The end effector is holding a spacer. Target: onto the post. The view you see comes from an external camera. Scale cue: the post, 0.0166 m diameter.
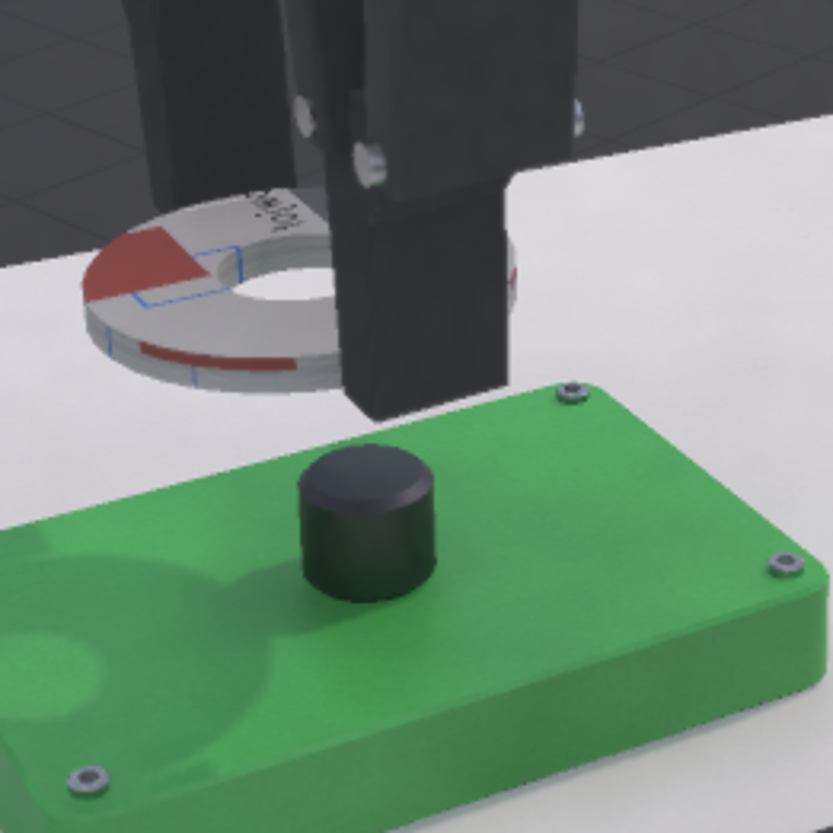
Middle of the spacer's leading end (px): (303, 301)
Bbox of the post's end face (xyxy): [307, 444, 423, 499]
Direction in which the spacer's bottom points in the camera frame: [0.02, 0.93, 0.35]
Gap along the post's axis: 24.2 mm
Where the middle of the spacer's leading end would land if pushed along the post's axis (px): (312, 482)
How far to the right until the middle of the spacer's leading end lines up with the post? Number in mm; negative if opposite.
6.4
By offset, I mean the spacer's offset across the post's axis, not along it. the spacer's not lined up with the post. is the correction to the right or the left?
to the right
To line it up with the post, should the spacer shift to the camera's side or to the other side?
the other side
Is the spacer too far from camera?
No
